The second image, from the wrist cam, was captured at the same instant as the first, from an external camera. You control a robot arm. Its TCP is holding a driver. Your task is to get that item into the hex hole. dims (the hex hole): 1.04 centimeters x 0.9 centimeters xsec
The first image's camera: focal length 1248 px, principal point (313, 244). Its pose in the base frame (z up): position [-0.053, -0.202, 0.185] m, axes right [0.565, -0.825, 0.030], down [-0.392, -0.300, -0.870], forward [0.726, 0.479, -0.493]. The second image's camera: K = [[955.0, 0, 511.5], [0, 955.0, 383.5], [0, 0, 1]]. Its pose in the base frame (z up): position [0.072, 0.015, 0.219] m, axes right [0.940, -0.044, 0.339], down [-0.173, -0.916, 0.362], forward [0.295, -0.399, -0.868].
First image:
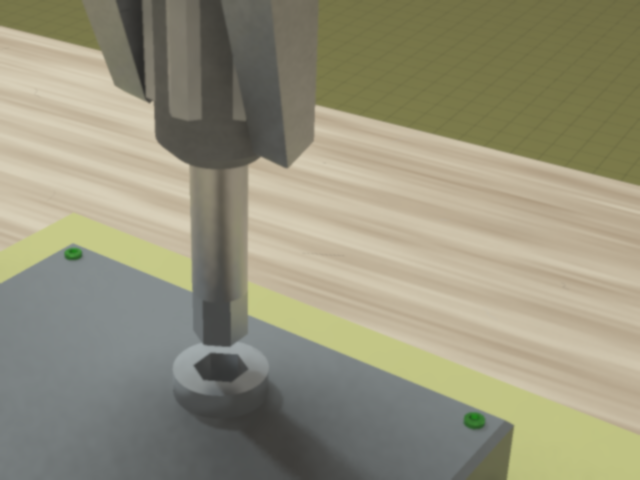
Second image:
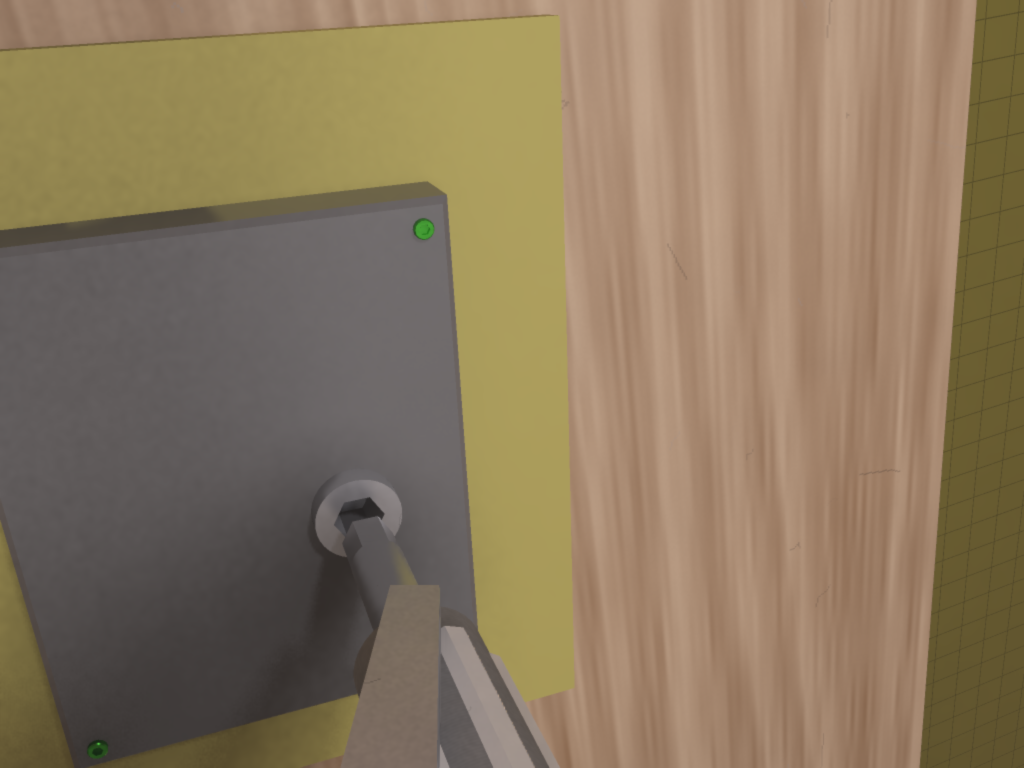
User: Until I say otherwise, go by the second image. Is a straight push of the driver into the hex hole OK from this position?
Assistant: Yes. It's lined up and straight, so guide it straight in.
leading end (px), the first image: (220, 335)
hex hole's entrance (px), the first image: (220, 367)
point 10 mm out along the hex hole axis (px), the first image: (220, 321)
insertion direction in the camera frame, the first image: [-0.03, 0.87, 0.49]
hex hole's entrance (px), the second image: (359, 519)
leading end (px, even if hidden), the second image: (366, 536)
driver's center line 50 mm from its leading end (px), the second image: (436, 704)
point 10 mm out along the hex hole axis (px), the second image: (369, 544)
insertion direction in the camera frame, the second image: [-0.34, -0.36, 0.87]
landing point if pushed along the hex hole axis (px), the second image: (359, 518)
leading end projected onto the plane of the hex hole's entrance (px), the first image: (220, 366)
